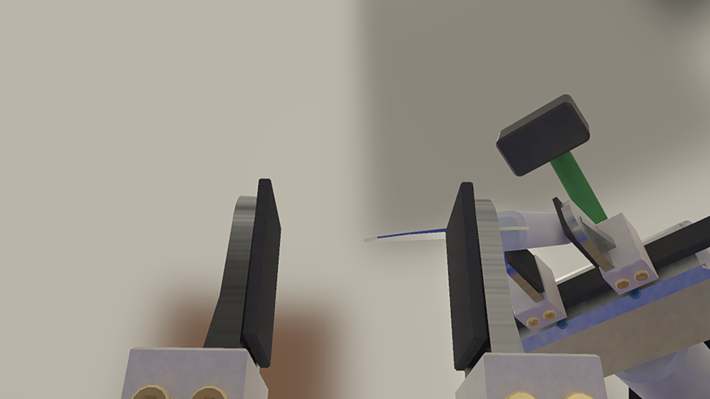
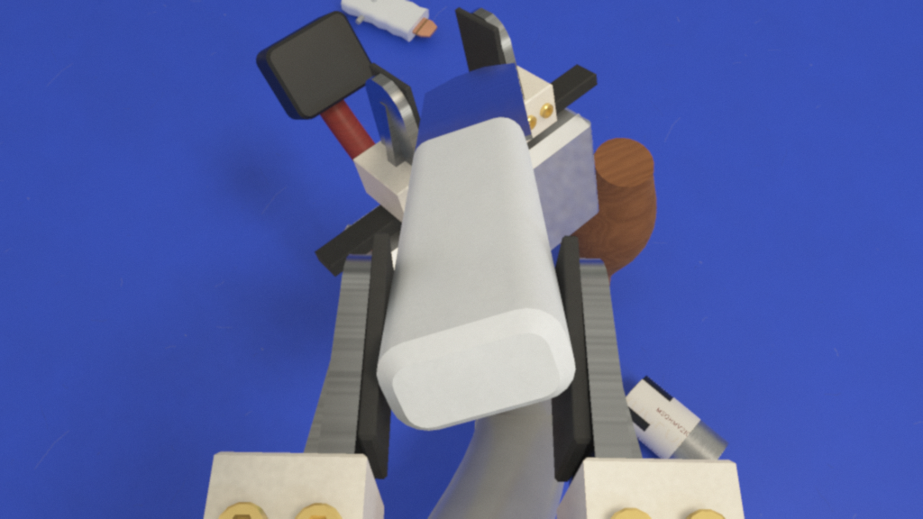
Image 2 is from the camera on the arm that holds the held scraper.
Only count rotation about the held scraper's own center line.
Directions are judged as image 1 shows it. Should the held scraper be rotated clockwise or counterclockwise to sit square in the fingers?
counterclockwise
